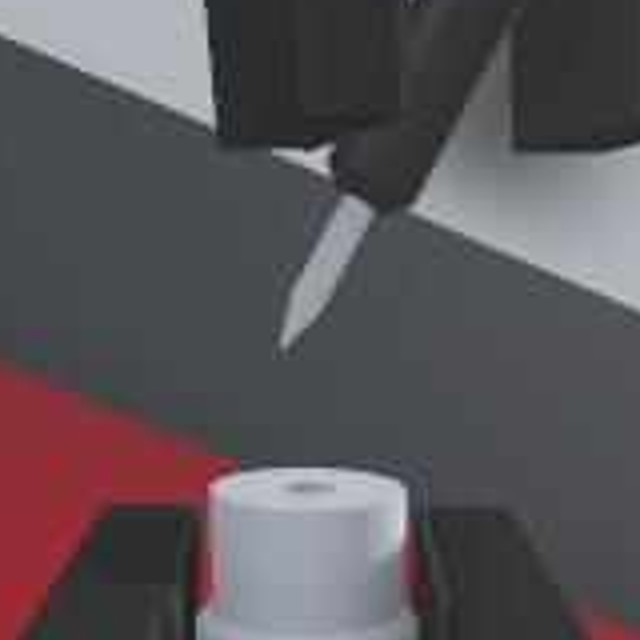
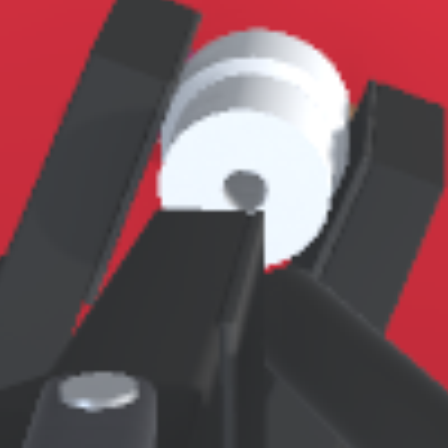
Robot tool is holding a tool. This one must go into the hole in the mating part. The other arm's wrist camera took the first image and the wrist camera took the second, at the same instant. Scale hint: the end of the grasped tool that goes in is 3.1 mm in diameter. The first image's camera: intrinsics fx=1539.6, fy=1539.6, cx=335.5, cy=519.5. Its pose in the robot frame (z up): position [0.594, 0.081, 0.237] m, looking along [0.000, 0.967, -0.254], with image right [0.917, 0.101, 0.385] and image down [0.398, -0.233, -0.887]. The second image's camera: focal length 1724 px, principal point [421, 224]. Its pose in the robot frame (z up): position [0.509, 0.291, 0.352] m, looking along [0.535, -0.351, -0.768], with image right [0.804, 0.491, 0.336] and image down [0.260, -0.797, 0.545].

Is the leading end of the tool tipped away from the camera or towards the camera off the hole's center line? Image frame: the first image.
towards
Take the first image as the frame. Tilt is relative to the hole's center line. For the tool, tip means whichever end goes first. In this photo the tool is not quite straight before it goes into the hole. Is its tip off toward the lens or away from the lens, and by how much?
Toward the lens, 11°
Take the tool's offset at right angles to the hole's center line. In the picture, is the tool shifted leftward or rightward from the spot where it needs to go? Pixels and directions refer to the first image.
It's shifted leftward.
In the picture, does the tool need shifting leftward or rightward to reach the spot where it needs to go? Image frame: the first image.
It needs shifting rightward.
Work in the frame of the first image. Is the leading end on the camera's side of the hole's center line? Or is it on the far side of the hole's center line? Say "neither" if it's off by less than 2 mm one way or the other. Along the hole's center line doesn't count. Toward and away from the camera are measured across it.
neither
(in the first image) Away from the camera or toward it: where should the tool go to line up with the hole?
Away from it
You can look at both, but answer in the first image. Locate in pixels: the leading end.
[281, 348]
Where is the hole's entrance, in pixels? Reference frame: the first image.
[308, 488]
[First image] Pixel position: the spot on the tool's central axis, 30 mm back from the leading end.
[439, 53]
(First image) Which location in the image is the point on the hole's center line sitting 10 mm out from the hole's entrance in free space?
[309, 381]
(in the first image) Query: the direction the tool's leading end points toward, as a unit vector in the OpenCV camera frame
[-0.47, 0.88, 0.02]
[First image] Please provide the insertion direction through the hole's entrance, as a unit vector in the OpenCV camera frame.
[-0.01, 0.97, 0.24]
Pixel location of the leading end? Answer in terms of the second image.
[206, 242]
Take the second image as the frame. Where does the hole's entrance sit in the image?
[245, 190]
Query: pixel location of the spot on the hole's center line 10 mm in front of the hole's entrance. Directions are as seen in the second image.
[236, 229]
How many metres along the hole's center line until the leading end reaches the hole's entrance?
0.013 m
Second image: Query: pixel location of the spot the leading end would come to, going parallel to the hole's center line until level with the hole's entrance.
[218, 190]
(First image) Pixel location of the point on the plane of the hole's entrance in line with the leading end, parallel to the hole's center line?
[280, 490]
